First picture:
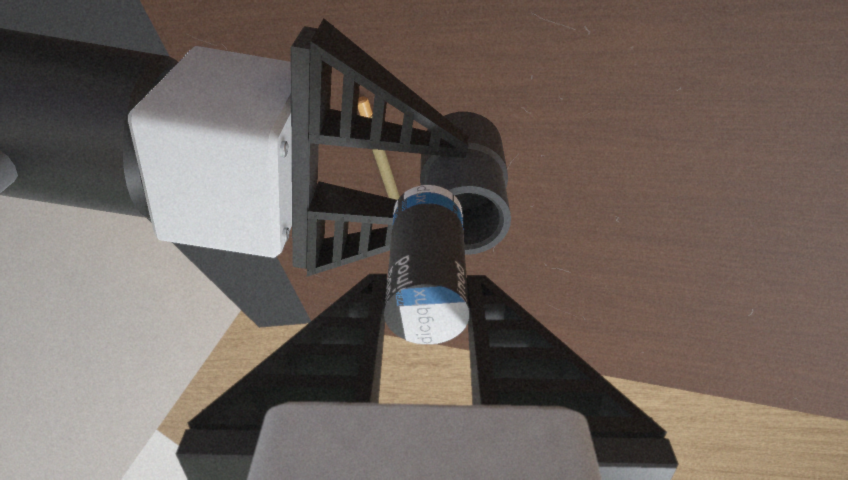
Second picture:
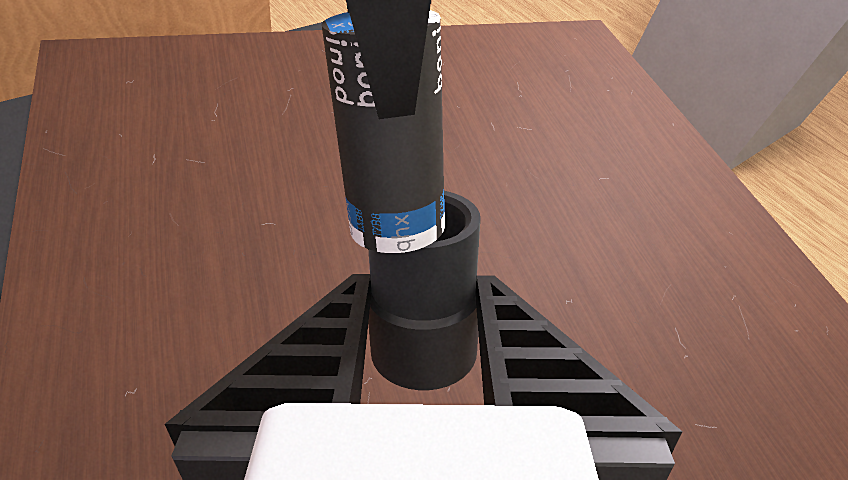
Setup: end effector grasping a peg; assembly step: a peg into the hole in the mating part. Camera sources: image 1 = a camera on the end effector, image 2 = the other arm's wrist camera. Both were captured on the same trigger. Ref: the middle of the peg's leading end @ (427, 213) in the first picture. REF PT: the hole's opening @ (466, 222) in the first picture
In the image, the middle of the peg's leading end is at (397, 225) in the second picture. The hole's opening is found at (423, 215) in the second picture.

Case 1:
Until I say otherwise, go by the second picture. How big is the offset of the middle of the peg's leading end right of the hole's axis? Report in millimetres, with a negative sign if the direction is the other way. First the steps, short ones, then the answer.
Leading end at (397, 225), hole at (423, 215)
Gap along the axis ≈ 5.7 mm
Pushed straight in, it lands at (398, 246)
Its miss has a component of 25.5 px left
Scale that way ≈ 4.19 px/mm
Offset = 25.5 / 4.19 = 6.1 mm
So: -6.1
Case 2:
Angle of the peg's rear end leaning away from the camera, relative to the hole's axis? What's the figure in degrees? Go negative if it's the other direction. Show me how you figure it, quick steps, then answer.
Leading end at (397, 225)
20 mm back along its center line: (390, 142)
If it were straight, that would be at (394, 141)
The difference has a component of 0.2 px towards the camera
At about 2.01 px/mm, that's 0.2 / 2.01 = 0.1 mm
Its rear end leans asin(0.1 / 20) = 0° that way
So: 0
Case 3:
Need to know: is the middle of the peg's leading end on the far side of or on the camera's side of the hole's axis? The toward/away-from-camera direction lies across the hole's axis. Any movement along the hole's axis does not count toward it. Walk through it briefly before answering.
The second picture: leading end at (397, 225), hole at (423, 215)
The first picture: leading end at (427, 213), hole at (466, 222)
Let g be the gap along the axis, d the offset away from the second picture's camera, and s the offset to the right in the second picture
s ≈ -6.1 mm
In the second picture it looks -2.2 mm out along the axis: 0.86 g + 0.52 d + 0.01 s = -2.2
In the first picture it looks -11.8 mm across the axis (right is positive): 0.97 d - 0.23 s = -11.8
Solving: g = 5.7 mm, d = -13.6 mm
So: Camera's side
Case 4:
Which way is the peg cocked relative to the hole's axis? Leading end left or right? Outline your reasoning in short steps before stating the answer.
Leading end at (397, 225)
20 mm back along its center line: (390, 142)
If it were straight, that would be at (394, 141)
The difference has a component of 3.6 px left
At about 4.96 px/mm, that's 3.6 / 4.96 = 0.7 mm
Its rear end leans asin(0.7 / 20) = 2° that way, so its leading end points right
So: Right
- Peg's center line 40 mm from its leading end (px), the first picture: (426, 306)
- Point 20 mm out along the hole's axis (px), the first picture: (470, 264)
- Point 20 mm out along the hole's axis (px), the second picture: (422, 140)
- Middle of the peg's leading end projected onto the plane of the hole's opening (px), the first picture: (428, 203)
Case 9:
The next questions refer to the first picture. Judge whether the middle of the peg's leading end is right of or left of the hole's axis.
Left
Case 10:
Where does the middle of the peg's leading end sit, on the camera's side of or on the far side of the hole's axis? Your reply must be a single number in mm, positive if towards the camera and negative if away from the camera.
+8.3
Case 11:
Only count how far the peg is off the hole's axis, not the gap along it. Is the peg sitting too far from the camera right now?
No
